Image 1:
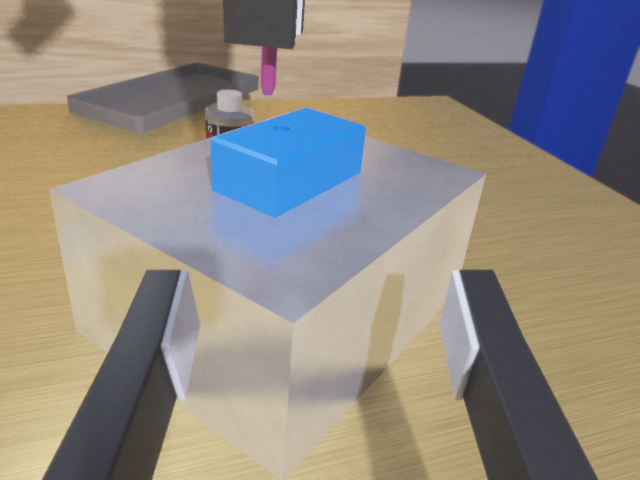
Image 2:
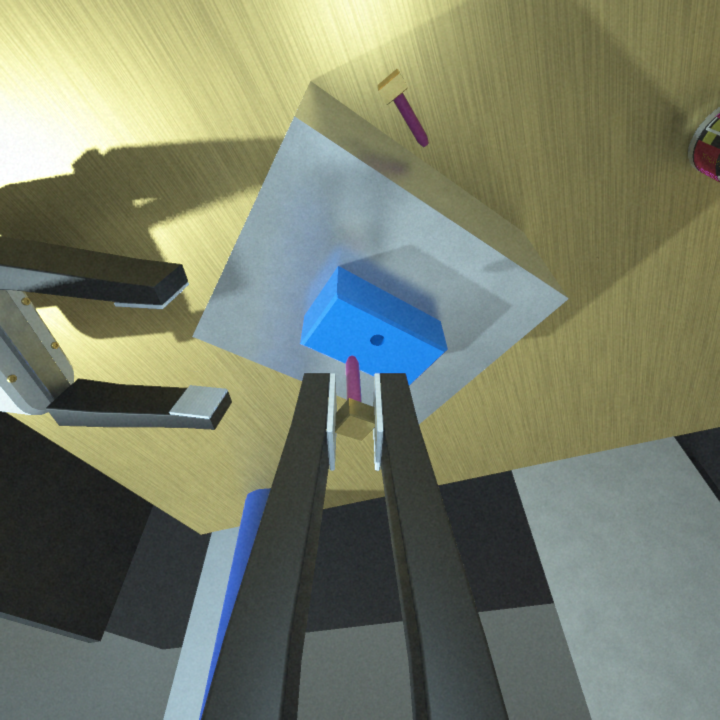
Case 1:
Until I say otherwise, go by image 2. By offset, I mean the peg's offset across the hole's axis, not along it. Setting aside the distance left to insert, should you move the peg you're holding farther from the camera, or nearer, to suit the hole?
Farther
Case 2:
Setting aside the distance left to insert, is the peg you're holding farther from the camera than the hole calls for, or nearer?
Nearer
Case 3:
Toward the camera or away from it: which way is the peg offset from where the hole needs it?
Toward
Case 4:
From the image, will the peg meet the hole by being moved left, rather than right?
No
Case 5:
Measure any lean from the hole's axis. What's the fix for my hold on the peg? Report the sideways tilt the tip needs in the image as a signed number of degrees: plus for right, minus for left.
2°
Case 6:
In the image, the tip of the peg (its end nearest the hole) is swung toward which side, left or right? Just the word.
left
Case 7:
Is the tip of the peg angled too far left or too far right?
Too far left
